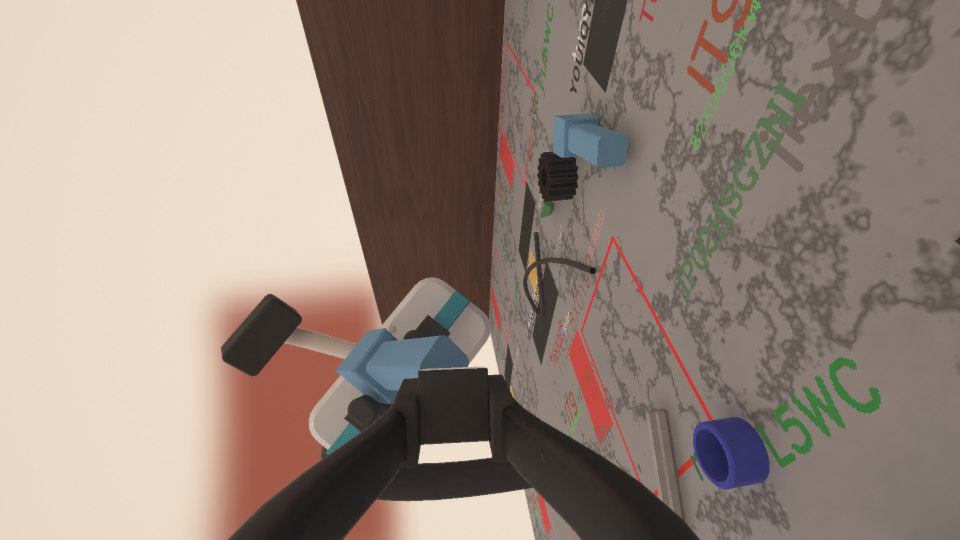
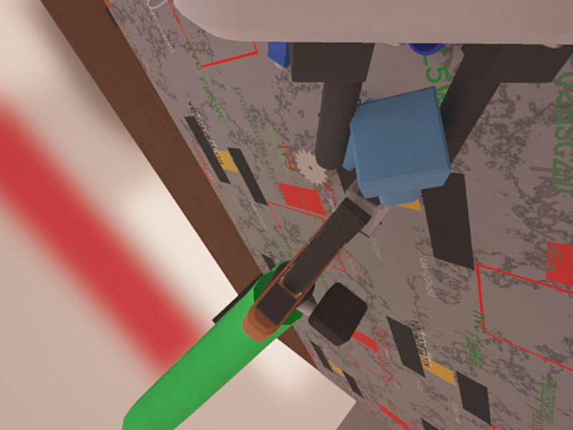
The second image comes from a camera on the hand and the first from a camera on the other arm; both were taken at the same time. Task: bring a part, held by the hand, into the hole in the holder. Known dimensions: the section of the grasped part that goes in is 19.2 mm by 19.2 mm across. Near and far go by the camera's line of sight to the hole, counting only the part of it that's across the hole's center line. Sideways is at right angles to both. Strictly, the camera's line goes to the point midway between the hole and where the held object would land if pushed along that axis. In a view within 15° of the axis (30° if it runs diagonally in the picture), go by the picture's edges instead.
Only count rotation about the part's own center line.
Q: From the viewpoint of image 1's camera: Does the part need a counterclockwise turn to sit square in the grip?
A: yes
